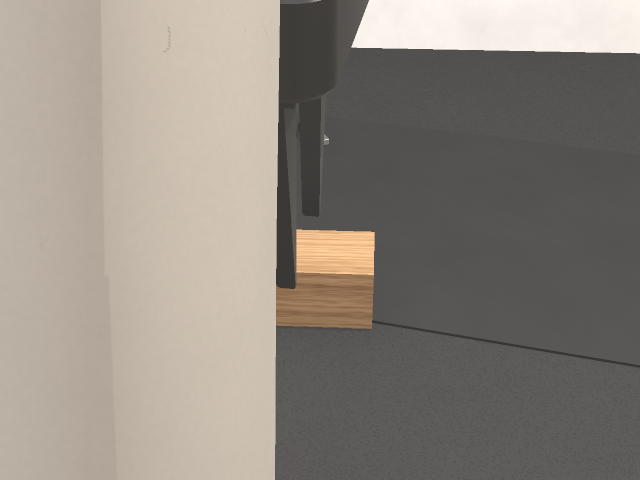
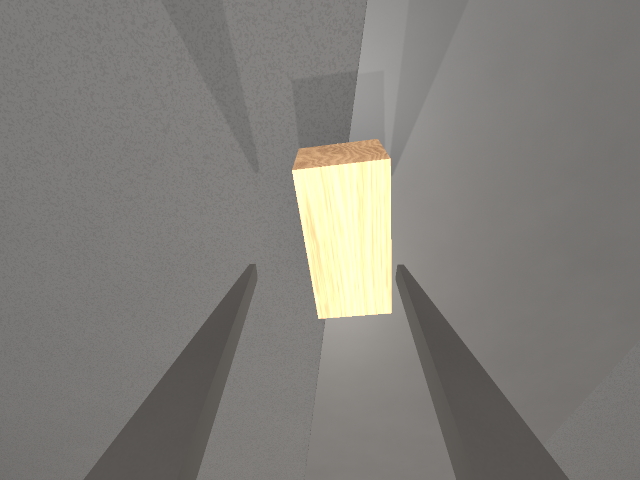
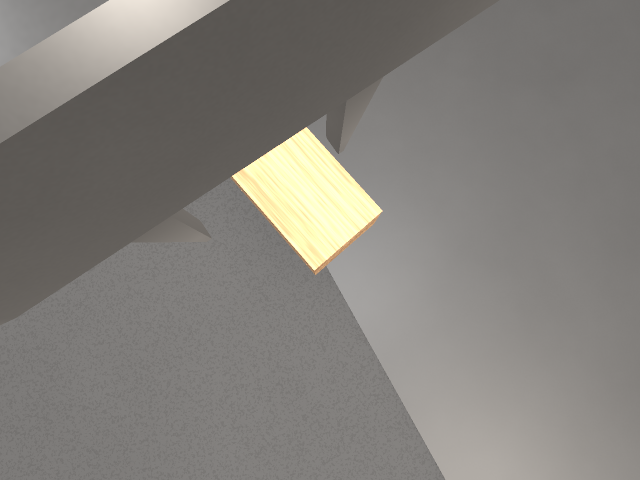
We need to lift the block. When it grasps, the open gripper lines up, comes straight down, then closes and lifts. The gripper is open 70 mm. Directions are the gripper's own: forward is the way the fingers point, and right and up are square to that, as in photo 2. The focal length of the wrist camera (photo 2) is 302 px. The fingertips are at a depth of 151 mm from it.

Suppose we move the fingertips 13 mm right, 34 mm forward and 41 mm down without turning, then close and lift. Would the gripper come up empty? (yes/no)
no

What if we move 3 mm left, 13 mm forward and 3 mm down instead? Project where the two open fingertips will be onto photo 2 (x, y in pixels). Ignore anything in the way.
[256, 260] and [384, 261]

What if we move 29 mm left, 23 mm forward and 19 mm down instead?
[219, 273] and [335, 274]

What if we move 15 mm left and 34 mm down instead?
[237, 319] and [361, 320]
